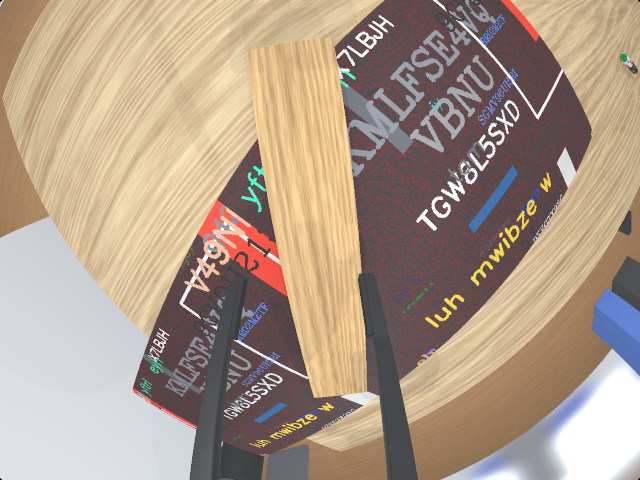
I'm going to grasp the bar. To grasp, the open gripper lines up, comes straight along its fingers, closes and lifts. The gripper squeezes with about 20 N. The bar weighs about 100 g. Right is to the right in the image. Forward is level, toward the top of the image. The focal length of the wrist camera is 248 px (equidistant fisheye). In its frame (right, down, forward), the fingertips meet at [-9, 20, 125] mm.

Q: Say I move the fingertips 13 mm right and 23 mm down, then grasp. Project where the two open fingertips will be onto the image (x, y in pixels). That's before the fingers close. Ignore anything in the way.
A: [277, 261] and [373, 257]

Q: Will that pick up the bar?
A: Yes
